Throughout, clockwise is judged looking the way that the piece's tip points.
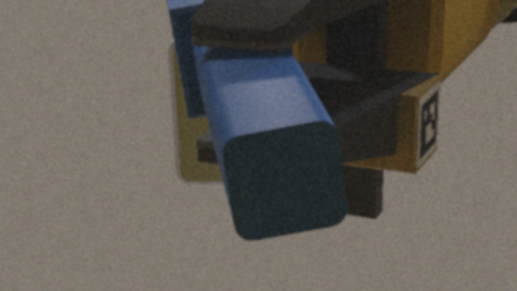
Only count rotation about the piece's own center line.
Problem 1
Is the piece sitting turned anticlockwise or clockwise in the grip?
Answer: clockwise
